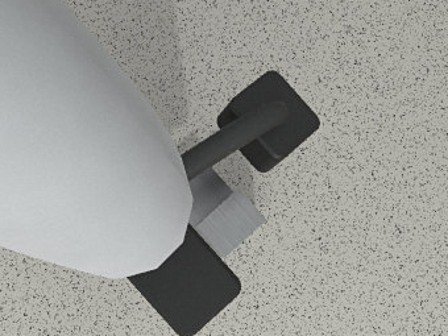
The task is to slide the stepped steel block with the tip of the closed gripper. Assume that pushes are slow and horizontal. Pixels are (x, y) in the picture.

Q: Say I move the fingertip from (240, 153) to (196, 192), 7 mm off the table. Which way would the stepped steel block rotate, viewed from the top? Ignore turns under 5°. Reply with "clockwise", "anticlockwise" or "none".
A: anticlockwise
